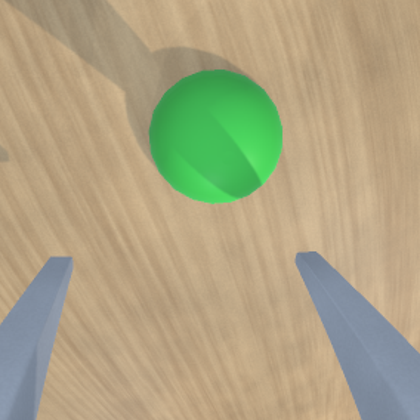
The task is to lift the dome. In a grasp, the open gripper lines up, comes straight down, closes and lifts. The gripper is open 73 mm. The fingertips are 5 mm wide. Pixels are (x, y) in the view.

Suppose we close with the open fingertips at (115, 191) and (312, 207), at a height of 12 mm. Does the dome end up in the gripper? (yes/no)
no
